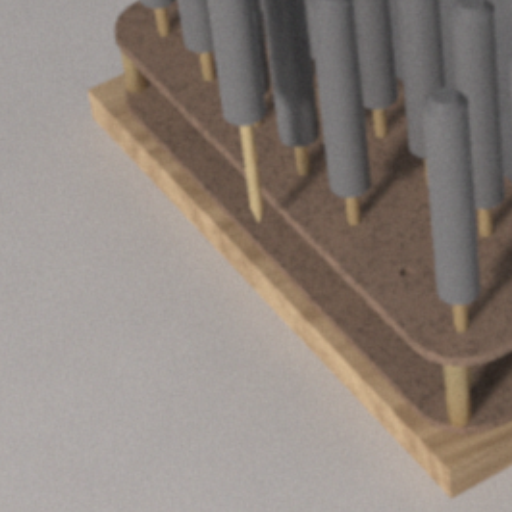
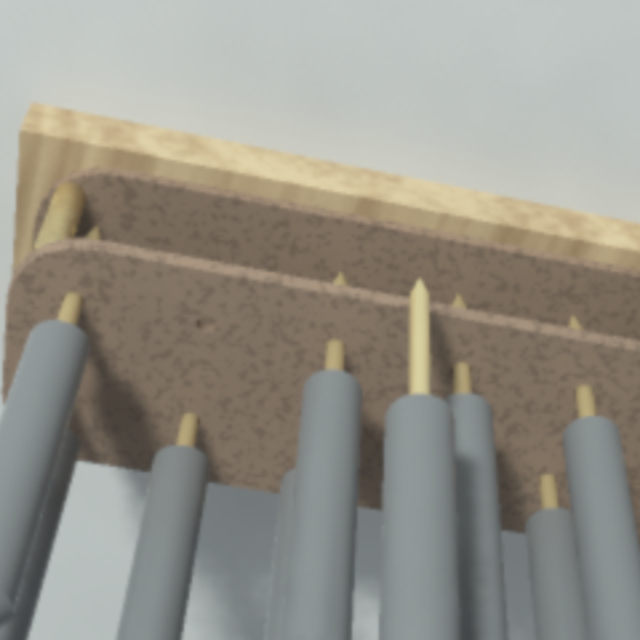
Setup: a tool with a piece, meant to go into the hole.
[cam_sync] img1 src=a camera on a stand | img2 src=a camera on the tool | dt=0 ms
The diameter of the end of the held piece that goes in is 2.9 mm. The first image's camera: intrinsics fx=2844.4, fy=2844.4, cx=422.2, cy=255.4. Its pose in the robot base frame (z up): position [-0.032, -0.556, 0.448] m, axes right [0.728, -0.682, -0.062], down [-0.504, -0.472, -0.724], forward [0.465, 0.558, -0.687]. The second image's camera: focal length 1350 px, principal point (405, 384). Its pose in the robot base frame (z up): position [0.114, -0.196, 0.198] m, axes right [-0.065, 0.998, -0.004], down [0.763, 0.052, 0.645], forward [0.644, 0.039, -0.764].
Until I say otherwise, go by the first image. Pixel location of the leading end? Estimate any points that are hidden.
(259, 221)
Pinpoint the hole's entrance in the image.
(407, 272)
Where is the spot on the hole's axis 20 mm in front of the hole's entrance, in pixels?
(400, 203)
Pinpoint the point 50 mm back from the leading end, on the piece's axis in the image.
(235, 41)
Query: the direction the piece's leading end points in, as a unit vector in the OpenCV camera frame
[0.06, 0.72, 0.69]
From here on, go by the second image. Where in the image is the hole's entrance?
(206, 324)
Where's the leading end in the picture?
(419, 279)
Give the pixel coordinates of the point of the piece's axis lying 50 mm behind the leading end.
(419, 524)
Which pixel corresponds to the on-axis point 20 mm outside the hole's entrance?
(190, 409)
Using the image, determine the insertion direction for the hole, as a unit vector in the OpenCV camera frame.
[0.00, -0.64, 0.76]
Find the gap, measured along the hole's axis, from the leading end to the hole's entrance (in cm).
0.33 cm
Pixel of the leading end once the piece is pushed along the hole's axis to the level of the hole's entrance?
(419, 266)
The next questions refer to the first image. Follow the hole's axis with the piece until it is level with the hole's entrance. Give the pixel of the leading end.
(260, 232)
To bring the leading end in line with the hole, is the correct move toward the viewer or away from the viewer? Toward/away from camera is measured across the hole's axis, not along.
Toward
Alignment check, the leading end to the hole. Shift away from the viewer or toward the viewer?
Toward
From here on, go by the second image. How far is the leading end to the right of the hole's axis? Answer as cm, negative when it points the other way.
3.15
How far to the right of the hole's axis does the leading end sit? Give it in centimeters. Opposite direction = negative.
3.15
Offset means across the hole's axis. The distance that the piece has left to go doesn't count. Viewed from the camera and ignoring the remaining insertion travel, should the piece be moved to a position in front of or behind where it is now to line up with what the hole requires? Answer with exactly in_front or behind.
behind
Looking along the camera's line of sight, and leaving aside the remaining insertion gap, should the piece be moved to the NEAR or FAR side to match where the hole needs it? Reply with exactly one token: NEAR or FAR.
FAR
